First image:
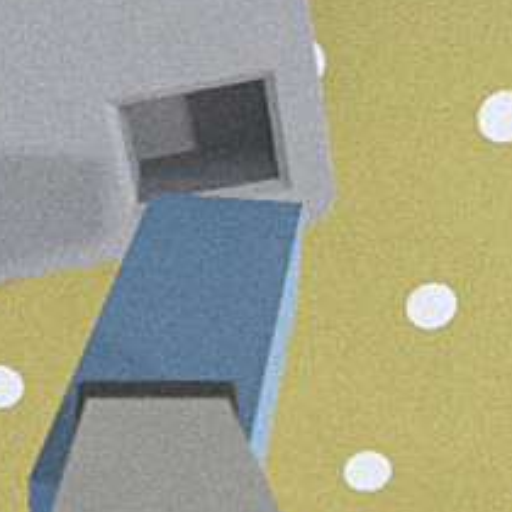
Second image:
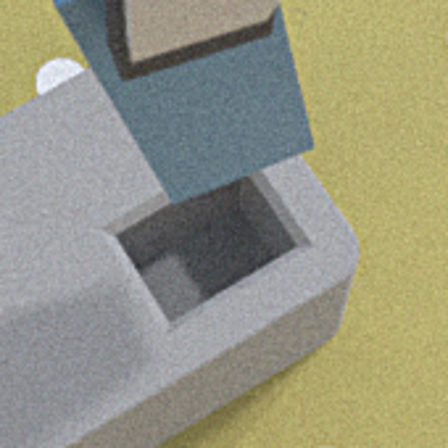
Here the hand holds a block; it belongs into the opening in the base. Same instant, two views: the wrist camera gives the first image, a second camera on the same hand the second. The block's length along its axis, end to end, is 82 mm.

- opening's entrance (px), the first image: (199, 146)
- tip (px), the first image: (225, 242)
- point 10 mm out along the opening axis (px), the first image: (199, 165)
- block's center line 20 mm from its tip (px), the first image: (207, 299)
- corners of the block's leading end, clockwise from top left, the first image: (152, 191), (302, 202), (296, 293), (151, 281)
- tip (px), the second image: (226, 132)
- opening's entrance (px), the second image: (205, 237)
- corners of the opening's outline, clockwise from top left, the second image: (113, 232), (240, 157), (298, 243), (169, 320)
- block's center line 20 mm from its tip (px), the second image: (209, 90)
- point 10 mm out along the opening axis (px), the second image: (205, 219)
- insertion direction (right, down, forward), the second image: [0.03, 0.39, 0.92]
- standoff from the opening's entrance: 46.1 mm
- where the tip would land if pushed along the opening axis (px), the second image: (225, 228)
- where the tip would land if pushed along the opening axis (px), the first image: (220, 144)

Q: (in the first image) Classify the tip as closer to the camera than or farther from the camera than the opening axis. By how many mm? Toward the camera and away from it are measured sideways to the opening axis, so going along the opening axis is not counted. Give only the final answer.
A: 0.2 mm closer

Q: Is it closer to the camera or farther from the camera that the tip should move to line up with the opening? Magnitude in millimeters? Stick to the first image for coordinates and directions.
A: 0.2 mm farther

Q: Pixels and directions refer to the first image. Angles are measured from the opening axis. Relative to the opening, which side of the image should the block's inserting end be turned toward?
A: Left

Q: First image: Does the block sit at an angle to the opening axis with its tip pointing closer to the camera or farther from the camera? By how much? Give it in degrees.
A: 1° closer

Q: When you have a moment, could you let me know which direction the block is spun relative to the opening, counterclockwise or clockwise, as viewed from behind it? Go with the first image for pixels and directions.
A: Clockwise

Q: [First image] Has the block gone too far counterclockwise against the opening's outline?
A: No
